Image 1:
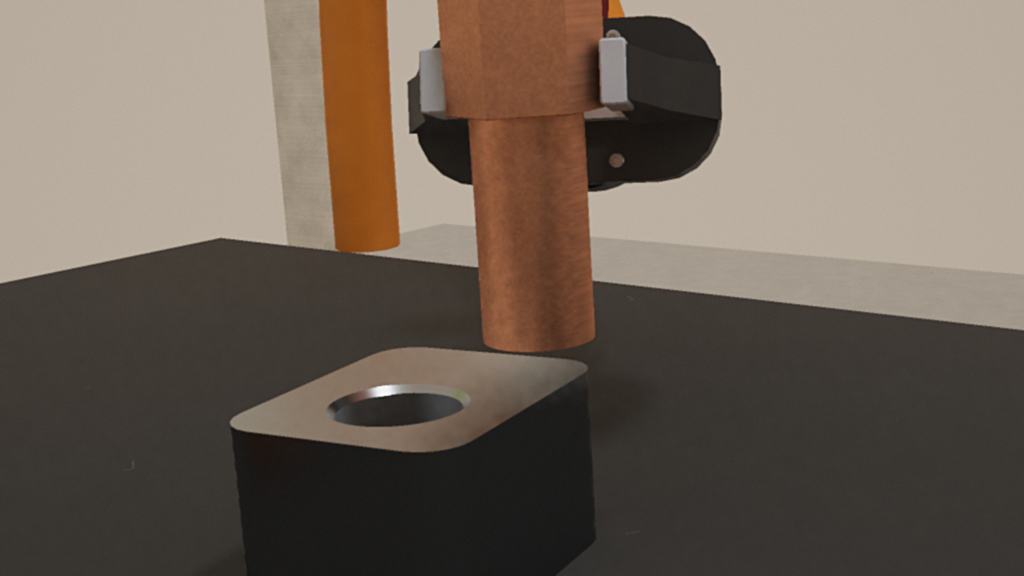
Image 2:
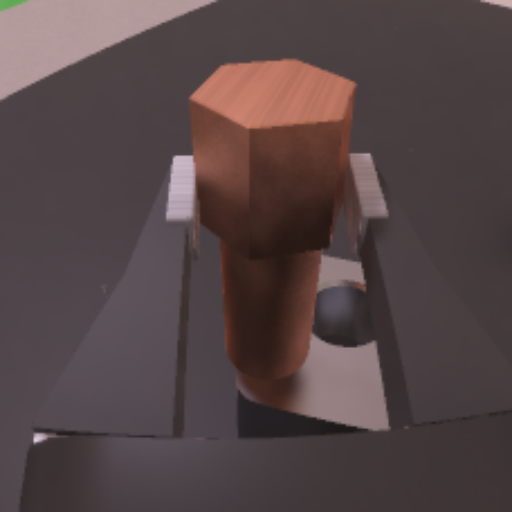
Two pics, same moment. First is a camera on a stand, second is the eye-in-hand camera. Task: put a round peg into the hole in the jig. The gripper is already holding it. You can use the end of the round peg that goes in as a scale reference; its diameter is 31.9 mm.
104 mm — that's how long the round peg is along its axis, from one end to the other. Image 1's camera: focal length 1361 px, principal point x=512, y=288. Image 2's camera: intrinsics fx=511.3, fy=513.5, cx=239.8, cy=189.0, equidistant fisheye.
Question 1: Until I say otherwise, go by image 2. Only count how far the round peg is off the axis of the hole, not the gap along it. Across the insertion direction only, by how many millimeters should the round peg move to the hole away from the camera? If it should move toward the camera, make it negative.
+32 mm

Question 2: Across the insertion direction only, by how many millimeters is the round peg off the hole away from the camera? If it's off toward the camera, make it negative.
-32 mm

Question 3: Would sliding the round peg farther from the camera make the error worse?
No

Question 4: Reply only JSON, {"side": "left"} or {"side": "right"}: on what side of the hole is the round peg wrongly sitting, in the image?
{"side": "left"}

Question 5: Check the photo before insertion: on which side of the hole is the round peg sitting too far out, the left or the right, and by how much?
The left, 30 mm
